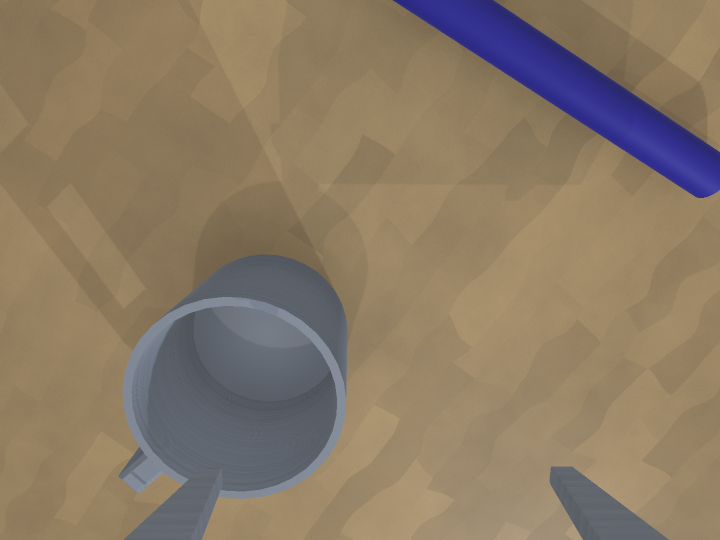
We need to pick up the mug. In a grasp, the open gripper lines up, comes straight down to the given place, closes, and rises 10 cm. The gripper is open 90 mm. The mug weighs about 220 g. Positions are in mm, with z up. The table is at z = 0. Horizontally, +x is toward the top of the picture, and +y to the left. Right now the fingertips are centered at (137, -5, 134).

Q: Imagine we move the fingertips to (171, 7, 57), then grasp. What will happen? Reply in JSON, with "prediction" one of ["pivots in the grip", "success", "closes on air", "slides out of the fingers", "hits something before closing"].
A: {"prediction": "hits something before closing"}

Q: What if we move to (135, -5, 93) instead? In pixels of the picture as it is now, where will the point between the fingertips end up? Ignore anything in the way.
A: (378, 406)

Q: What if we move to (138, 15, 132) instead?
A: (313, 467)

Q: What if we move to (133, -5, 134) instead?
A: (386, 490)

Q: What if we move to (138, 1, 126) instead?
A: (364, 453)

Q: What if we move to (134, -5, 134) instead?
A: (387, 485)

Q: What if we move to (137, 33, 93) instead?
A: (271, 400)
